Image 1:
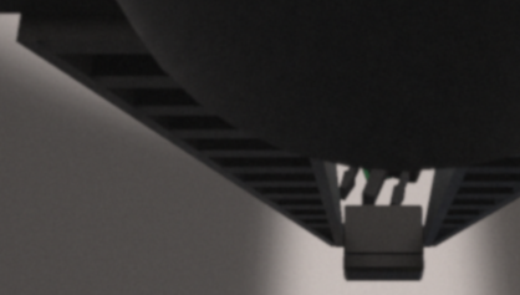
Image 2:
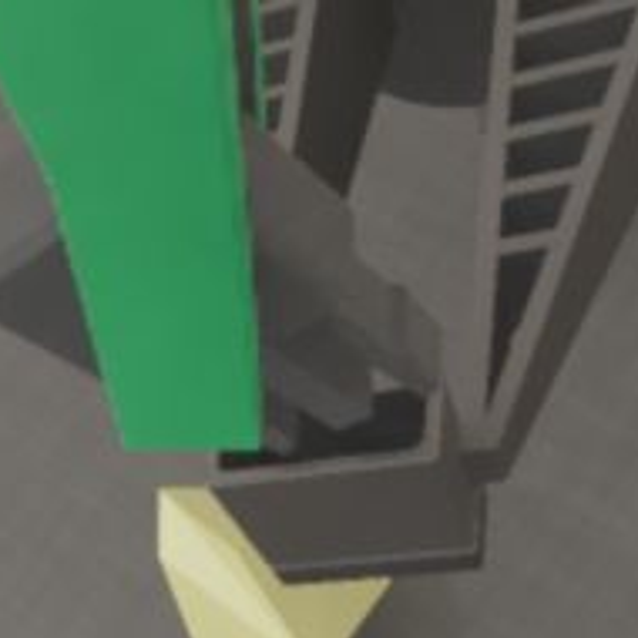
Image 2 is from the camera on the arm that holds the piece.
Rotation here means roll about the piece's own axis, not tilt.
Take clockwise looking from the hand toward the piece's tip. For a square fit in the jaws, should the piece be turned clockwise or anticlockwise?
anticlockwise

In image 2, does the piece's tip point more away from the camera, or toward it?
away

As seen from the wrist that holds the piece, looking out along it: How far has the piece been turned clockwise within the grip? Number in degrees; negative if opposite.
+10

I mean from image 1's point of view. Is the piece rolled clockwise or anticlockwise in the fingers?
anticlockwise

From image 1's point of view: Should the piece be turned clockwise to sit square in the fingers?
yes
